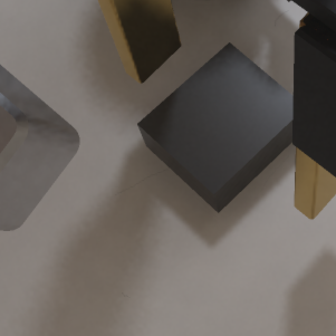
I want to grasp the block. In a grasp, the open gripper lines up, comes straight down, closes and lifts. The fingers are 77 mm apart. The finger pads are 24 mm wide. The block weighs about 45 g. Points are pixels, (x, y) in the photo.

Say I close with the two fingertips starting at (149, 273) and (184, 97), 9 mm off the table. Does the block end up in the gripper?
No.
